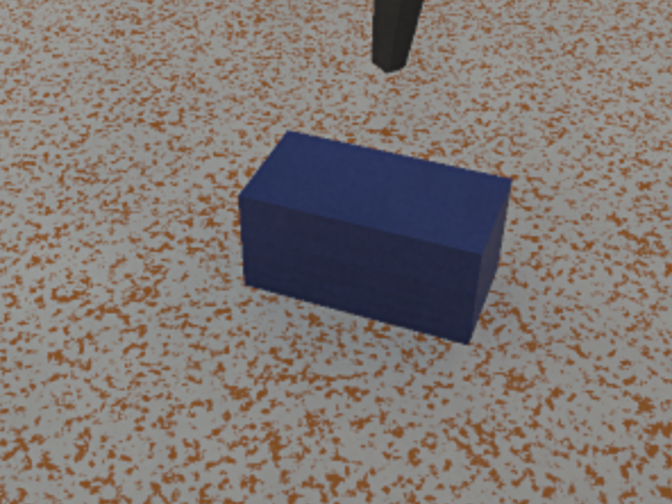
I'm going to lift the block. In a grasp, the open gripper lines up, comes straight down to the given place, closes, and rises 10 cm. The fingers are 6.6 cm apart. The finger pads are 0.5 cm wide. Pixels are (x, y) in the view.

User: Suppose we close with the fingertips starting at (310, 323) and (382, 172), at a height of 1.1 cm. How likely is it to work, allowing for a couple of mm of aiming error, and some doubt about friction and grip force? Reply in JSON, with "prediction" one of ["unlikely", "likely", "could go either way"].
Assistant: {"prediction": "likely"}
